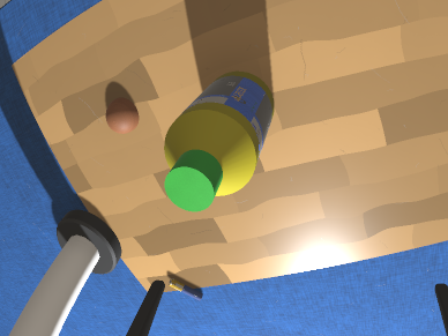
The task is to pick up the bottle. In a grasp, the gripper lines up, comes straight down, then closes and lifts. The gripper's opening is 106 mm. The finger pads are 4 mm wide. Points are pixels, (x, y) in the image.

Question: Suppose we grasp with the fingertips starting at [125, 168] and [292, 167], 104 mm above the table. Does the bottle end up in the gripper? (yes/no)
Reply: yes
